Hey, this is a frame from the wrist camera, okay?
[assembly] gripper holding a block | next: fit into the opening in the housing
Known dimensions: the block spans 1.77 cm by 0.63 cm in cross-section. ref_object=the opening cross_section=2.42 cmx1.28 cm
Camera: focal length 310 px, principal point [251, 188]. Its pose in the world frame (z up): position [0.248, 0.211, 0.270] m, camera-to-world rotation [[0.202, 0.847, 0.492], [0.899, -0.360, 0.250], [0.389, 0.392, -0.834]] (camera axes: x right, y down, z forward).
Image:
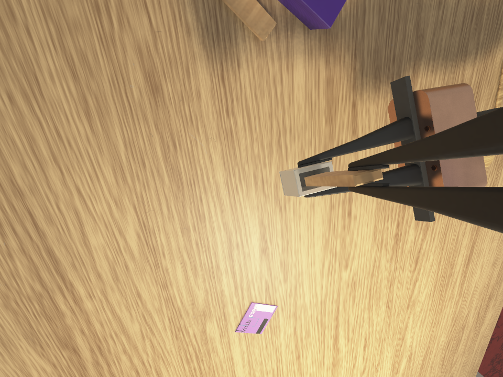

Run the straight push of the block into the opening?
Yes. It's lined up and straight, so guide it straight in.
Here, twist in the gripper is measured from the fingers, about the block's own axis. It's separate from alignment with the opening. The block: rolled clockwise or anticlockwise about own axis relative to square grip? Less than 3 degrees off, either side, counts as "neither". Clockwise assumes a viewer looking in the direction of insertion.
anticlockwise
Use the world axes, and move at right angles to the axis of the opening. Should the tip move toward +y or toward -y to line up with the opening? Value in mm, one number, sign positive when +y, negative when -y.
0.9
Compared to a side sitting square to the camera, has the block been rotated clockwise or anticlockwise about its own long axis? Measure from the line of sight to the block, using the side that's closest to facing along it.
anticlockwise
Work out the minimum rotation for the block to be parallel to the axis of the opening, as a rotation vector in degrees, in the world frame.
[0, 0, 0]
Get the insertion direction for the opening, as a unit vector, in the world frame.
[0.40, 0.00, -0.92]
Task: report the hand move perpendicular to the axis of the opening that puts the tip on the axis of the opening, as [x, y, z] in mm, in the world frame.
[0.1, 0.9, 0.0]
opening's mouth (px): [315, 178]
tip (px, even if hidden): [315, 179]
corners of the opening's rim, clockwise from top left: [298, 173], [329, 166], [332, 183], [302, 191]
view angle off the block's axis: 28 degrees
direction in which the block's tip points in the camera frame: [-0.27, -0.01, 0.96]
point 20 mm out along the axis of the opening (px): [330, 178]
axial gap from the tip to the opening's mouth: 1.4 mm
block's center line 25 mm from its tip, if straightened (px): [334, 178]
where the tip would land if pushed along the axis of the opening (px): [314, 179]
